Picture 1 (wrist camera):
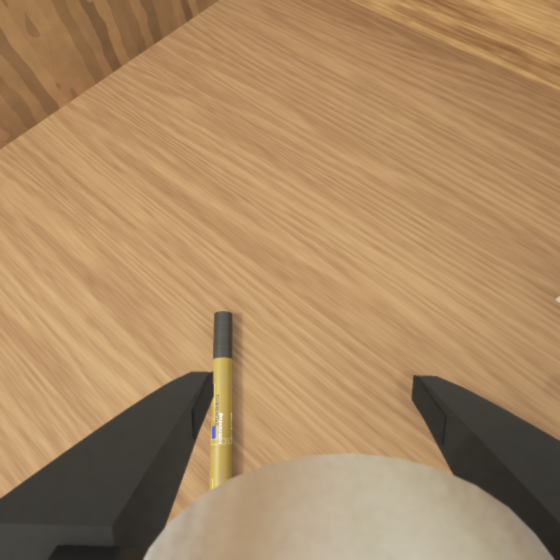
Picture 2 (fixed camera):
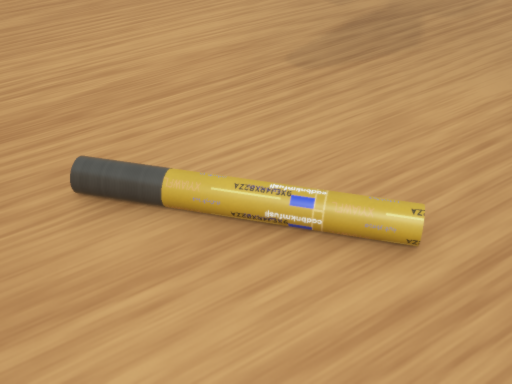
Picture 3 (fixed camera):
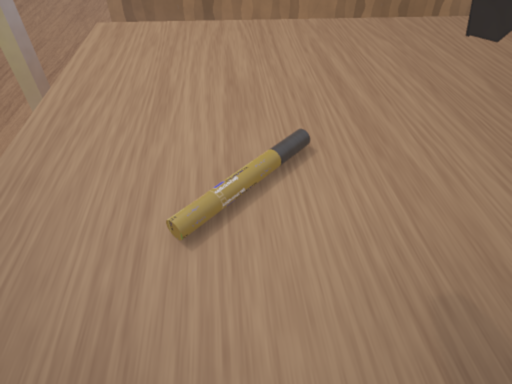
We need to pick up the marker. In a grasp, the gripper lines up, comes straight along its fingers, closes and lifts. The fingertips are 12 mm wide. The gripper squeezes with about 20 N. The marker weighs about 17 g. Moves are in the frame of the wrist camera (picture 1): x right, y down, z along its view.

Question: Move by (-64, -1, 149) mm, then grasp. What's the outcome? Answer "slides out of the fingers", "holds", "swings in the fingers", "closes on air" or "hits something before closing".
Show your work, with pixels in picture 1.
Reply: Open fingertips: (172, 331) and (272, 333)
Their height above the table: 8 mm
Way in: clear.
The fingers overlap it by 14 mm from their tips.
Width at the pads: 16 mm
Once gripped, the pads press on it about 5° from head-on.
Weight: about 17 g
Center of mass: (221, 396)
The pads can hold that.
Answer: holds

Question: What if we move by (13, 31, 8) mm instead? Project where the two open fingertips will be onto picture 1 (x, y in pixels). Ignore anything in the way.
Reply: (244, 445) and (433, 450)

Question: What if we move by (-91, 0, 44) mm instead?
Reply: (68, 360) and (220, 363)
